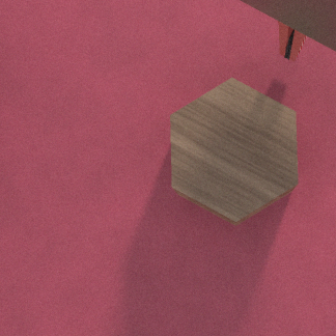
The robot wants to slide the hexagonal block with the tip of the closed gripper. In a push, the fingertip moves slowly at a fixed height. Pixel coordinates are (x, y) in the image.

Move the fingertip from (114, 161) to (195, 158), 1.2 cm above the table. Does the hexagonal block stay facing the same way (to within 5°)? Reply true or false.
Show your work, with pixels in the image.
In the image, it goes mostly right.
The center of mass is at (234, 155).
The push's line passes through the center of mass.
Pushing right, through the center of mass, slides it with almost no turn.
Answer: true
